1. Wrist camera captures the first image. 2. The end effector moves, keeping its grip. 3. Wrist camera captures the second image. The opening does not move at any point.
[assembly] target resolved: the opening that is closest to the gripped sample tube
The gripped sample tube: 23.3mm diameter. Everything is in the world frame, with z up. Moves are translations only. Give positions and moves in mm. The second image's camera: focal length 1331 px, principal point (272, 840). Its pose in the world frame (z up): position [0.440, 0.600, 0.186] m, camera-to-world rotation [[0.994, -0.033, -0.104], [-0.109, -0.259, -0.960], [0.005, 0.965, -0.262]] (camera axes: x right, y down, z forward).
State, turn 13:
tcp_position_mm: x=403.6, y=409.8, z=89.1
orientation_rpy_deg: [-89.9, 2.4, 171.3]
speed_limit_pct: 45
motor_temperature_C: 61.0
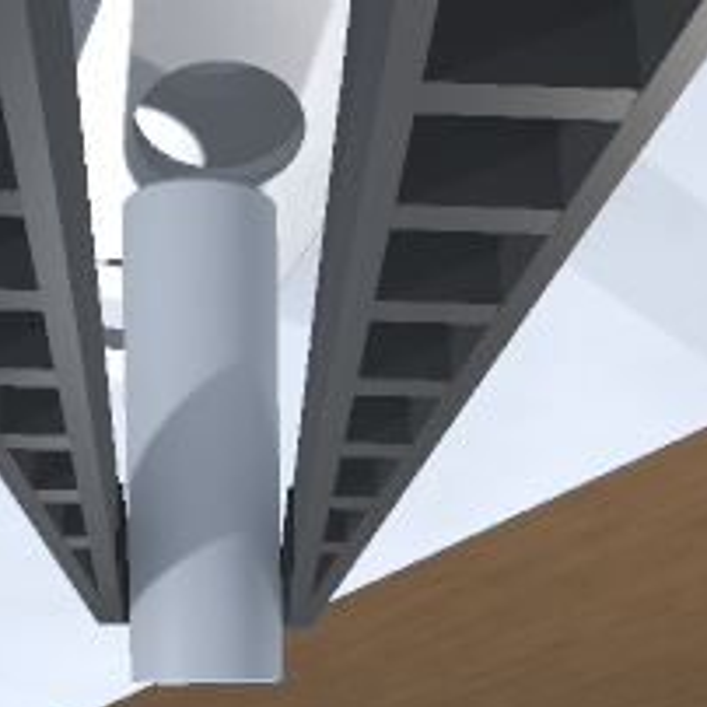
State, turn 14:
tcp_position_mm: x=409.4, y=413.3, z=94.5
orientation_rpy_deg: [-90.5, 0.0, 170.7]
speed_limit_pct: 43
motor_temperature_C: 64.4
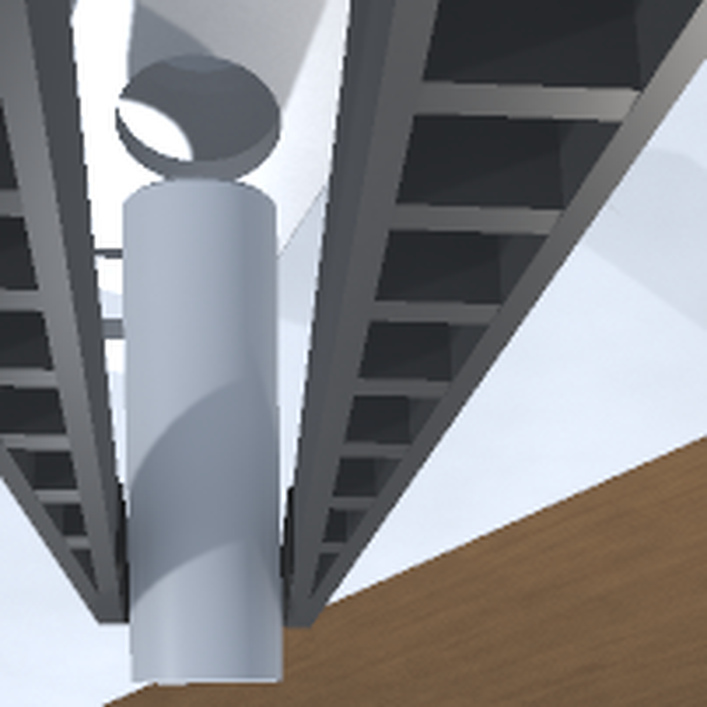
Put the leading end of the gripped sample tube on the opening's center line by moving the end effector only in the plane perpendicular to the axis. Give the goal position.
x=409.8, y=417.1, z=94.5

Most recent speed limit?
43%
